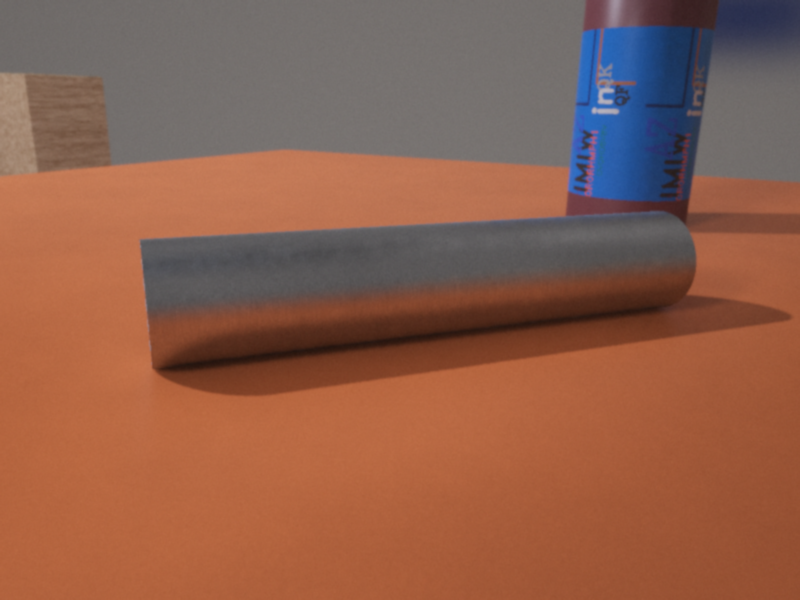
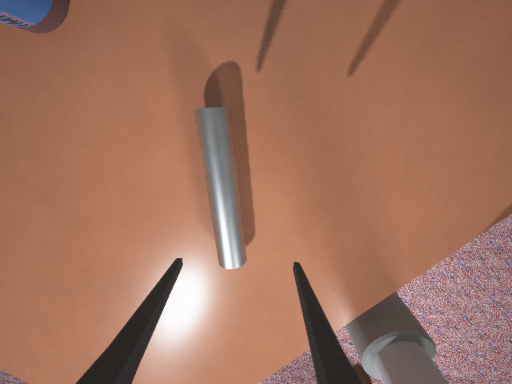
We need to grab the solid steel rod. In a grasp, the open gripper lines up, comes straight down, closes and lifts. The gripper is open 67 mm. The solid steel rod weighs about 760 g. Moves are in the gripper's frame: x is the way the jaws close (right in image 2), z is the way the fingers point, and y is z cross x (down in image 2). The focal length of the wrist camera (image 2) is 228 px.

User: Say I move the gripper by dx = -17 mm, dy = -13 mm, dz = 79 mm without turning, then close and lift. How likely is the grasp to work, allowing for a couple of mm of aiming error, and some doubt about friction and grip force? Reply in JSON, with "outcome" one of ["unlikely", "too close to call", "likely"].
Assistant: {"outcome": "too close to call"}

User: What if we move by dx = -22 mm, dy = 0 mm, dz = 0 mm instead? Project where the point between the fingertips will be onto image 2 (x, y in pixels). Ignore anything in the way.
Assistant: (201, 262)

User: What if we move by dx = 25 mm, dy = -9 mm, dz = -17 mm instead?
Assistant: (283, 271)
